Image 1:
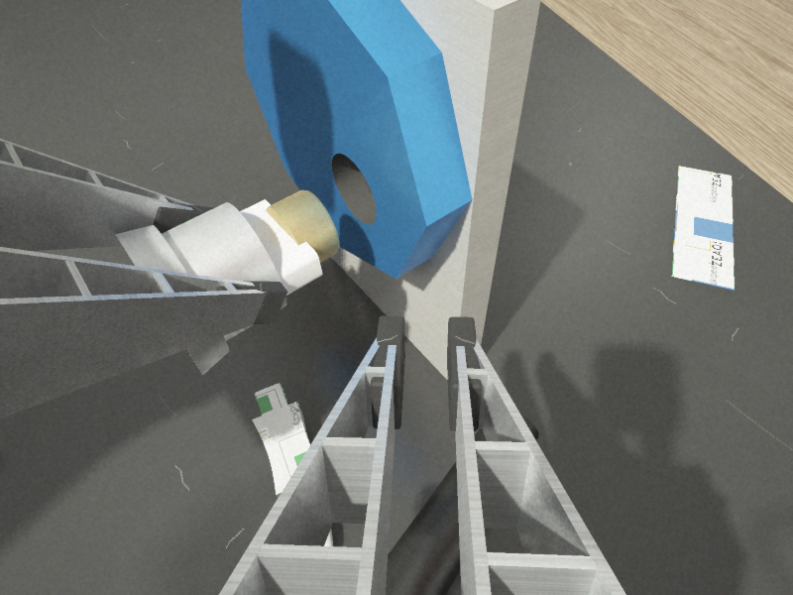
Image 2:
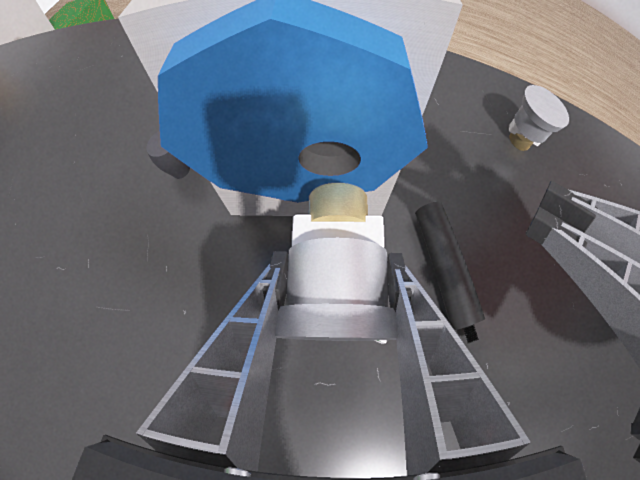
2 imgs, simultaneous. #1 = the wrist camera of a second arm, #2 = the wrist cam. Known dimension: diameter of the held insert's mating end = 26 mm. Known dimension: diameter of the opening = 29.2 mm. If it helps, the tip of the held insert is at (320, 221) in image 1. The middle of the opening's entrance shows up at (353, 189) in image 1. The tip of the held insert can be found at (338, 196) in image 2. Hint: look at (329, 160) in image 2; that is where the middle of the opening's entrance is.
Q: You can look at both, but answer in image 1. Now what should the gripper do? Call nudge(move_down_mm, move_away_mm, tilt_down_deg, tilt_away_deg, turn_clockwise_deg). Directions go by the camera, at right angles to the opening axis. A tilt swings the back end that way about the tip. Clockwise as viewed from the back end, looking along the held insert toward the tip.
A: nudge(-4.6, 1.3, 0, 0, 0)

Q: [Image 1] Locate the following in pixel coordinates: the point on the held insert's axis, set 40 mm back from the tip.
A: (221, 274)

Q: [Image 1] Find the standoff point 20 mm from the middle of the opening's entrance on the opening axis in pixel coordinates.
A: (308, 213)

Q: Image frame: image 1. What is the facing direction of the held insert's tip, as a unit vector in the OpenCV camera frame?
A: [0.79, -0.49, 0.35]

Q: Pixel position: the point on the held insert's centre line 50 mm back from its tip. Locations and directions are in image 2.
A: (336, 309)

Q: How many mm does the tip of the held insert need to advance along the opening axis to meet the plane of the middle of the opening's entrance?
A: 17.9 mm

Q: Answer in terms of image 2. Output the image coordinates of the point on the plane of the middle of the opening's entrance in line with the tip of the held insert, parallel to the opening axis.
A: (338, 162)

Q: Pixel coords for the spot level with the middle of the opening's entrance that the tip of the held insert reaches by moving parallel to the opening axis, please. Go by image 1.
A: (360, 200)
